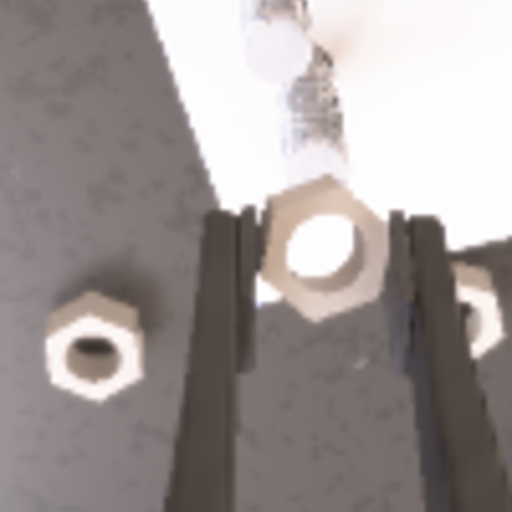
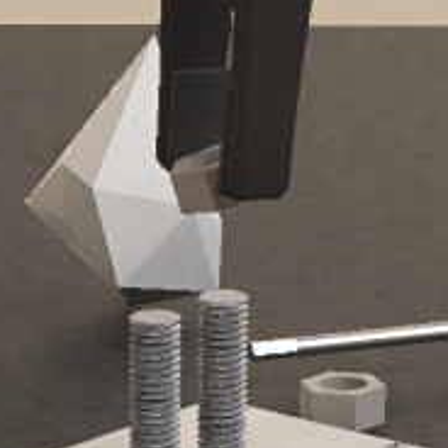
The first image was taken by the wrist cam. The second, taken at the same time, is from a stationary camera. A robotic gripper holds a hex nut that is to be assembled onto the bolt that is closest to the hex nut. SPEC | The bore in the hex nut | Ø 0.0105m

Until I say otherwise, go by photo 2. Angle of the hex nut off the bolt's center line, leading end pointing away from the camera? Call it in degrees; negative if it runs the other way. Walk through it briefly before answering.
If it were straight, the hex nut would be seen about 77° from end-on
It's seen about 75° from end-on
Its tail end leans 77 - 75 = 2° nearer to the camera, so its leading end points further from the camera
So: 2
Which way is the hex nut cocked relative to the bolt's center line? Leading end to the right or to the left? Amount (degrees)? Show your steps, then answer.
Leading end at x=225, y=197
10 mm back along its center line: x=210, y=150
If it were straight, that would be at x=225, y=147
The difference has a component of 15.1 px to the left
At about 5.22 px/mm, that's 15.1 / 5.22 = 2.9 mm
Its tail end leans asin(2.9 / 10) = 17° that way, so its leading end points to the right
So: Right, 17°
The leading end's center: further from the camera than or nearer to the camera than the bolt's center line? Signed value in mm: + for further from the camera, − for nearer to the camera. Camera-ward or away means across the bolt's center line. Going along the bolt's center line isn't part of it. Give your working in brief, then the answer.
Photo 2: leading end at x=225, y=197, bolt at x=222, y=295
Photo 1: leading end at x=315, y=238, bolt at x=317, y=173
Let g be the gap along the axis, d the offset away from photo 2's camera, and s the offset to the right in photo 2
s ≈ 0.4 mm
In photo 2 it looks 19.0 mm out along the axis: 0.97 g + 0.26 d = 19.0
In photo 1 it looks -1.3 mm across the axis (right is positive): 0.77 d - 0.64 s = -1.3
Solving: g = 20.0 mm, d = -1.4 mm
So: -1.4
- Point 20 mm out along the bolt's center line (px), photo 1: x=325, y=241
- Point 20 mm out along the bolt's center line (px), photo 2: x=223, y=196
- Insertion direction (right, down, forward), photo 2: [-0.04, 0.98, 0.22]
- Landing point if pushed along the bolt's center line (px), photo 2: x=224, y=297
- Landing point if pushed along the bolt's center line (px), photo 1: x=307, y=170
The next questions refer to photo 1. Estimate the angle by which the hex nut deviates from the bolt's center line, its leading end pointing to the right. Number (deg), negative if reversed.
-9
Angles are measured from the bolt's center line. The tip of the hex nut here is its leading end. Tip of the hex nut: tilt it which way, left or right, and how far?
9° to the right
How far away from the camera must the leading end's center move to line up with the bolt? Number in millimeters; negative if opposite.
0.6
